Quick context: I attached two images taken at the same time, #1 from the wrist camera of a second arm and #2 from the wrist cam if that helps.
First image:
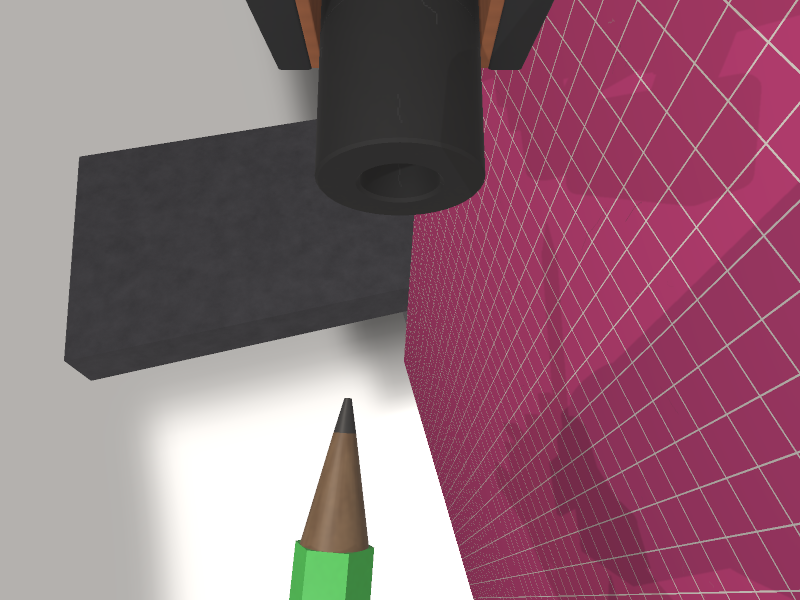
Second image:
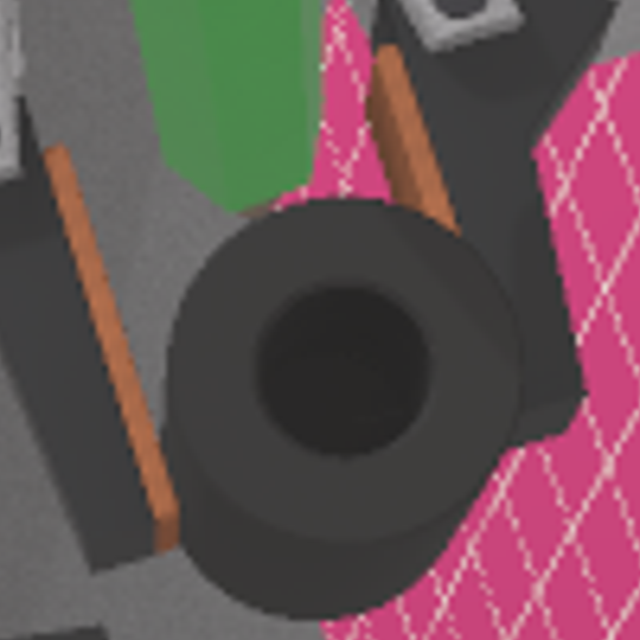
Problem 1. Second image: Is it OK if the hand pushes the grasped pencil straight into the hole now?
Not yet. Swing the grasped pencil's tail end 4° right, pivoting on its leading end. Shift the grasped pencil 7.3 mm right and 2.6 mm down in the image. Then guide it straight in.
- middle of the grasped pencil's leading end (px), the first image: (348, 398)
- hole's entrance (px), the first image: (400, 184)
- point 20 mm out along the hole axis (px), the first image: (400, 323)
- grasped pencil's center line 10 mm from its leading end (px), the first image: (340, 485)
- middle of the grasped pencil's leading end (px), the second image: (254, 214)
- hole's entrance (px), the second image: (345, 369)
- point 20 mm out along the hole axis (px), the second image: (368, 298)
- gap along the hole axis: 29.9 mm
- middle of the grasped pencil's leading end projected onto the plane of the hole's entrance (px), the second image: (235, 332)
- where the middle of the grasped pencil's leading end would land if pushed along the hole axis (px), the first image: (353, 169)
